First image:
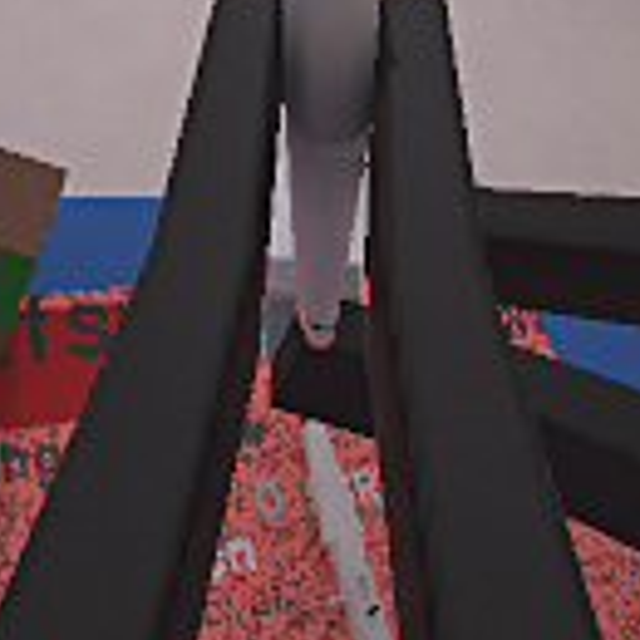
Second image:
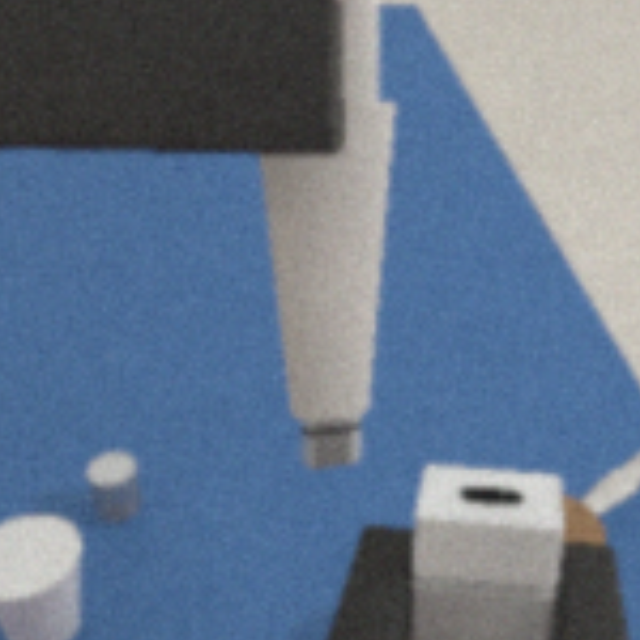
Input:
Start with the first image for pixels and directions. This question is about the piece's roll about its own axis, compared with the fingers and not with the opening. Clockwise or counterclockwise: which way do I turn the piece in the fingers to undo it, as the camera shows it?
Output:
clockwise

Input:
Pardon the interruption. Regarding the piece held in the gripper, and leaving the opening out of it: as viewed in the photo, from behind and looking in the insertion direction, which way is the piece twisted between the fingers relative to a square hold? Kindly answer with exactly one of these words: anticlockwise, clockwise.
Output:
anticlockwise

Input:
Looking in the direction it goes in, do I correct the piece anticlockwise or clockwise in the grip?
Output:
clockwise

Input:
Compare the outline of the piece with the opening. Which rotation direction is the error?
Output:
Counterclockwise

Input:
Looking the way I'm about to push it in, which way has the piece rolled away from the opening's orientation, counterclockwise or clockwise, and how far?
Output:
Counterclockwise, 24°.

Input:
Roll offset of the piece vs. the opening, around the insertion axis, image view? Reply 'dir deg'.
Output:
ccw 24

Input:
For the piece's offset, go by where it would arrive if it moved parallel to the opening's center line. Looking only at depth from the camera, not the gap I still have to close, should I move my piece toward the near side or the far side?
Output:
Toward the far side.

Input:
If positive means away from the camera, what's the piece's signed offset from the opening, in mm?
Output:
-18.1 mm

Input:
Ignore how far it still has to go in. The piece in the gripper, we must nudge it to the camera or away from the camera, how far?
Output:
Away from the camera, 18.1 mm.

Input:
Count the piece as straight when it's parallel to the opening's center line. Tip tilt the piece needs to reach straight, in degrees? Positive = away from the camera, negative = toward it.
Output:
-2°

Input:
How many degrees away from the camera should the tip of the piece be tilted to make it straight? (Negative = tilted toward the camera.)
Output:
-2°

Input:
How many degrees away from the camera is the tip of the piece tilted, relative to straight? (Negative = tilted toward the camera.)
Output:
2°
